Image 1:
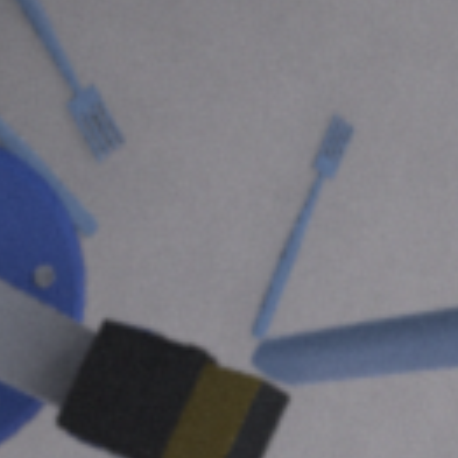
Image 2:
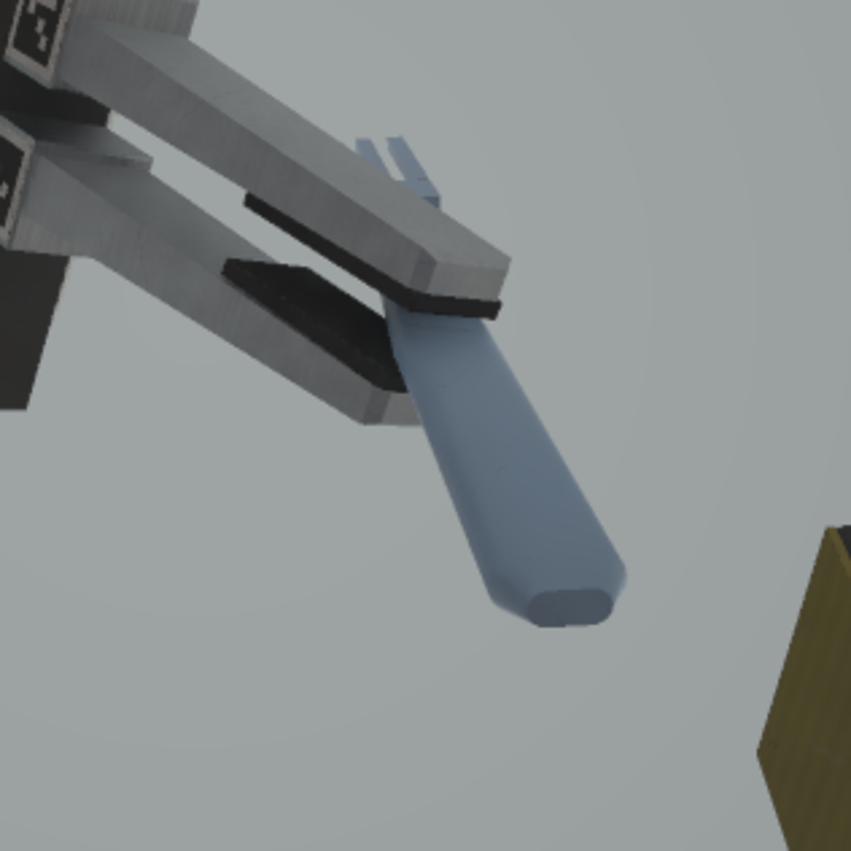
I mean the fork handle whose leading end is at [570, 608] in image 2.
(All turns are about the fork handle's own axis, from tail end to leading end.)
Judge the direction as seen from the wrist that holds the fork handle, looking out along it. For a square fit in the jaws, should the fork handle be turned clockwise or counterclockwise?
counterclockwise
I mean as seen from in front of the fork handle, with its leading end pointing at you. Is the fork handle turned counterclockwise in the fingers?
yes
